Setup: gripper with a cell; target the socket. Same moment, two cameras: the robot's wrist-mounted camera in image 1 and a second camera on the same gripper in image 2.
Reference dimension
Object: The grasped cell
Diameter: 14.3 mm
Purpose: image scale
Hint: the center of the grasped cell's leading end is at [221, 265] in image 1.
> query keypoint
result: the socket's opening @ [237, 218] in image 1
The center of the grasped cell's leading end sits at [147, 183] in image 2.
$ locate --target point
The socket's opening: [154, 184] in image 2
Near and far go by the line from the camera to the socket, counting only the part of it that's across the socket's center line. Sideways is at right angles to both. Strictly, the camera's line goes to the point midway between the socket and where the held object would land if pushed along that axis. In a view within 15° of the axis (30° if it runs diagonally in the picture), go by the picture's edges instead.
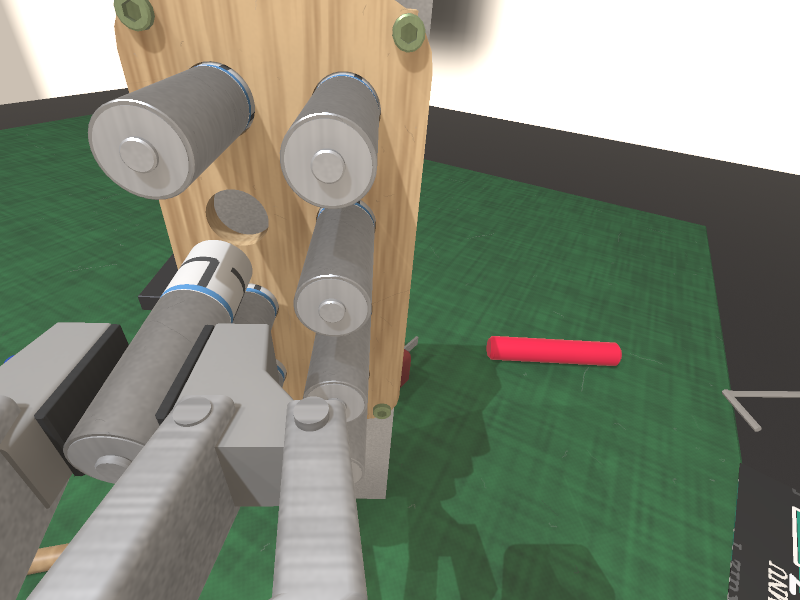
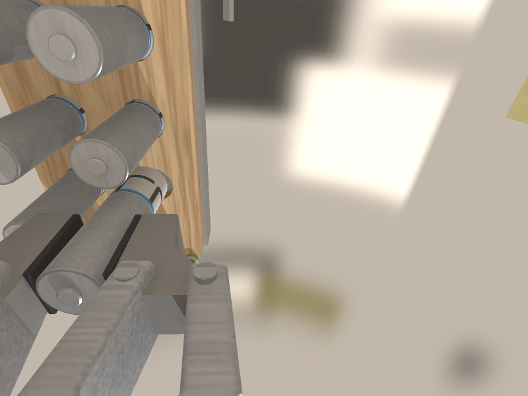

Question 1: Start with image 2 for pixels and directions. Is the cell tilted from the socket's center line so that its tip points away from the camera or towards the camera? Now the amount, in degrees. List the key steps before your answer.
If it were straight, the cell would be seen about 36° from end-on
It's seen about 34° from end-on
Its rear end leans 36 - 34 = 2° towards the camera, so its tip points away from the camera
So: 2 degrees away
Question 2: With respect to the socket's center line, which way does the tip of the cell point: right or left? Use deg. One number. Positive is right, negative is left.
2
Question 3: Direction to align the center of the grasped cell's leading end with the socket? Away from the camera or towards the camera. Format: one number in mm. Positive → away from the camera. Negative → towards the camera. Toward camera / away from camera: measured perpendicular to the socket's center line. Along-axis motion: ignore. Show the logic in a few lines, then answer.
Image 2: tip at [147, 183], socket at [154, 184]
Image 1: tip at [221, 265], socket at [237, 218]
Let g be the gap along the axis, d the offset away from image 2's camera, and s the offset to the right in image 2
s ≈ -2.2 mm
In image 2 it looks 0.7 mm out along the axis: 0.59 g + 0.81 d + 0.01 s = 0.7
In image 1 it looks 11.3 mm out along the axis: 0.51 g - 0.86 d + 0.05 s = 11.3
Solving: g = 10.7 mm, d = -6.9 mm
So: 6.9
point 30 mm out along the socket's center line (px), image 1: [193, 287]
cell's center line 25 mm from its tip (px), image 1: [182, 340]
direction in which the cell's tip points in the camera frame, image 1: [-0.03, -0.63, 0.77]
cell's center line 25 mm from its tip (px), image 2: [119, 224]
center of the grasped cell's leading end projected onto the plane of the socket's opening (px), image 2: [156, 170]
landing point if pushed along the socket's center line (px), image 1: [234, 243]
